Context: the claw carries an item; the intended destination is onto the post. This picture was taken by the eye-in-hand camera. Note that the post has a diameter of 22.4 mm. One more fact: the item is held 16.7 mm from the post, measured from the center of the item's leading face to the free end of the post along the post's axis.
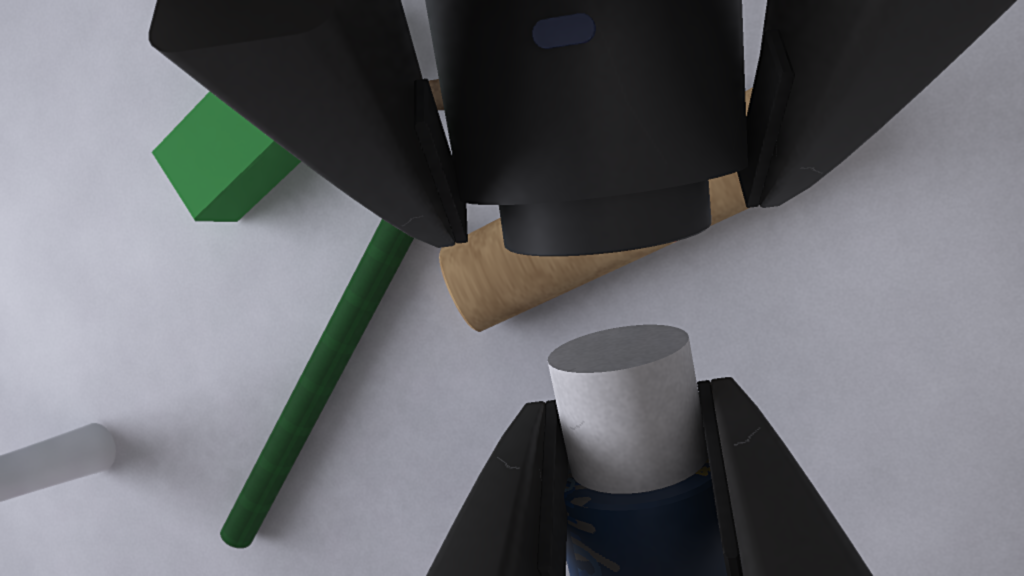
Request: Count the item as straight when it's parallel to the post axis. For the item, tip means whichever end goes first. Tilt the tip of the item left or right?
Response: Right

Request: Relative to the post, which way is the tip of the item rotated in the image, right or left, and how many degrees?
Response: Left, 4 degrees

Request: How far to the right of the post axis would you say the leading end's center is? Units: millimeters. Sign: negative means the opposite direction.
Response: 1.6

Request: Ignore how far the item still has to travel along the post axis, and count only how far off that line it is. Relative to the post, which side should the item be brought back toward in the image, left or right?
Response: Left

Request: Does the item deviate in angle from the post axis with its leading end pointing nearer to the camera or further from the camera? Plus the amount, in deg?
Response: Further, 1°

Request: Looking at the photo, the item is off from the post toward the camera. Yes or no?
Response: No

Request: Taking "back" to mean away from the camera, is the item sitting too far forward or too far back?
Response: too far back

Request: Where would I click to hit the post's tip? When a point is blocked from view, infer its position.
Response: [617, 347]

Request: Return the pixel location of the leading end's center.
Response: [605, 233]

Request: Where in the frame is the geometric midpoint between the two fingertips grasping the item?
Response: [602, 205]

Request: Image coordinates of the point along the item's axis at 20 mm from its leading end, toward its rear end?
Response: [592, 111]

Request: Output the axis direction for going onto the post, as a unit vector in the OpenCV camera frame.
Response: [0.21, 0.96, 0.19]

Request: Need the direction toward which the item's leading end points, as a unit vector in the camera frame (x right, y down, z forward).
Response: [0.13, 0.97, 0.22]

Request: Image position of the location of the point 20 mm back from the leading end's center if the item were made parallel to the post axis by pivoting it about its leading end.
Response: [583, 113]

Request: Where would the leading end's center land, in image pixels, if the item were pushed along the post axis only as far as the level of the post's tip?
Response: [623, 328]
